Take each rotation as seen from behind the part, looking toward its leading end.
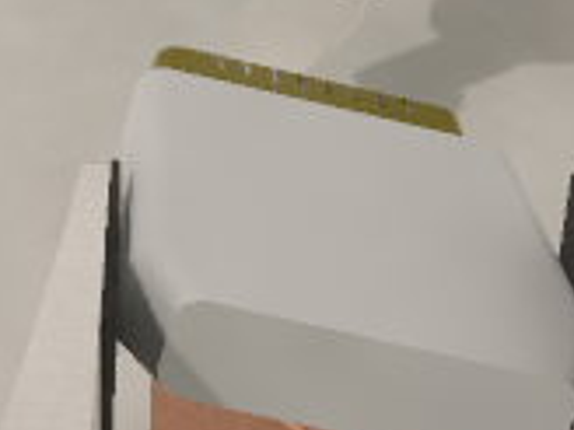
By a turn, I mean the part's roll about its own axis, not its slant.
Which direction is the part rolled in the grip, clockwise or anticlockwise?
clockwise
